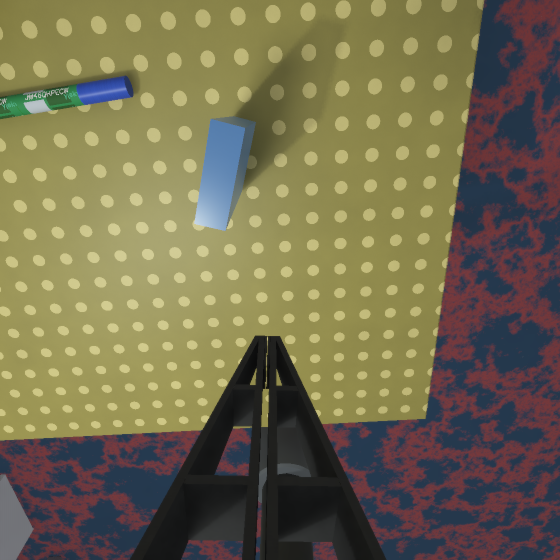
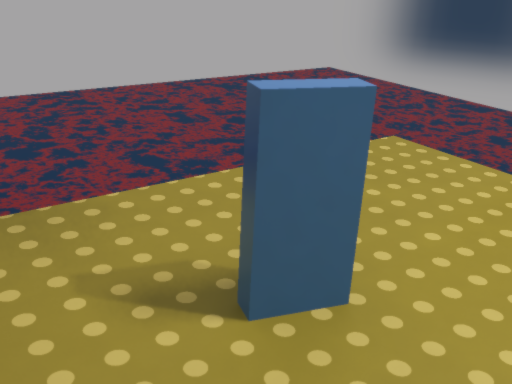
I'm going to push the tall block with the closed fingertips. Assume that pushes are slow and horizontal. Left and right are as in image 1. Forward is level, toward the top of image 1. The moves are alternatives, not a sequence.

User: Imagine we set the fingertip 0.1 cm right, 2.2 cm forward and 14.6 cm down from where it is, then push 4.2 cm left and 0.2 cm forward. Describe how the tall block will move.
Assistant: It starts to tip over.

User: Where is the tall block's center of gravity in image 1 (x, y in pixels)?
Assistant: (230, 164)

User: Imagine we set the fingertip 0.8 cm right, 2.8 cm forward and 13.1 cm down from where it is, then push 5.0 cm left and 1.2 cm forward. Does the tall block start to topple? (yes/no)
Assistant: yes

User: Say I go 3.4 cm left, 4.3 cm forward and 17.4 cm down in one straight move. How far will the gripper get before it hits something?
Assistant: About 12.7 cm

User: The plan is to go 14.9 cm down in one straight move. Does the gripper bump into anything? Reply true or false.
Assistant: false

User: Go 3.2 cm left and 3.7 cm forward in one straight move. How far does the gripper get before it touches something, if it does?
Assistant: All the way
